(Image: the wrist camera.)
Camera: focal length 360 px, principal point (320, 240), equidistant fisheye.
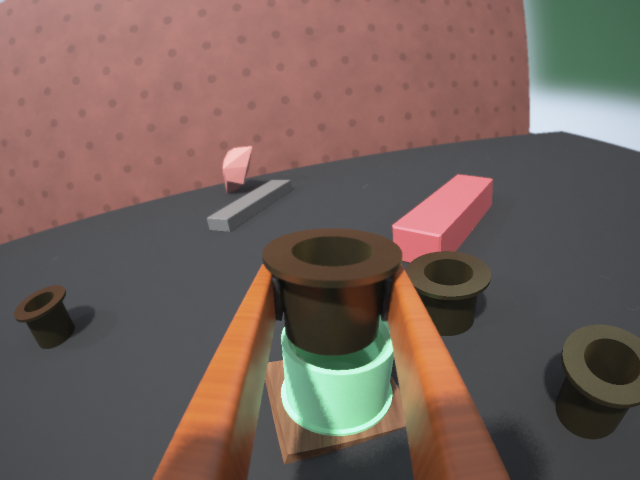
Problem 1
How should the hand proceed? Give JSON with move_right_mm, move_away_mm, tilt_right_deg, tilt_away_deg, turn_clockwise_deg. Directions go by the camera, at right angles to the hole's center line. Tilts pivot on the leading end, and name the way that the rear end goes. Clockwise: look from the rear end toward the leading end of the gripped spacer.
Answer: {"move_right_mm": 2.5, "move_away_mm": 6.5, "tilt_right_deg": 0, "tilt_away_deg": -4, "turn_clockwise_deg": 0}

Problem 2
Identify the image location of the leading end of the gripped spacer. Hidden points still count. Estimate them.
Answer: (331, 327)

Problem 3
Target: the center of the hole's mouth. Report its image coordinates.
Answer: (338, 334)

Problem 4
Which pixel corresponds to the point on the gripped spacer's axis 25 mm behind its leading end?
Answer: (332, 256)

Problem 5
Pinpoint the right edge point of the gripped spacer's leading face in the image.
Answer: (378, 327)

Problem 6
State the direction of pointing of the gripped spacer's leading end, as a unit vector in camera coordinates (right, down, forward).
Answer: [0.01, 0.94, 0.34]

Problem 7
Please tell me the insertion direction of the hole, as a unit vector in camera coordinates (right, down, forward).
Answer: [0.00, 0.92, 0.40]

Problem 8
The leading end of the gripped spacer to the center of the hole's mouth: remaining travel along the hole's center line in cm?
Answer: 0.84 cm

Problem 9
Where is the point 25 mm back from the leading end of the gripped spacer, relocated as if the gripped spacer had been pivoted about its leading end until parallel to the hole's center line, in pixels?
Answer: (332, 258)
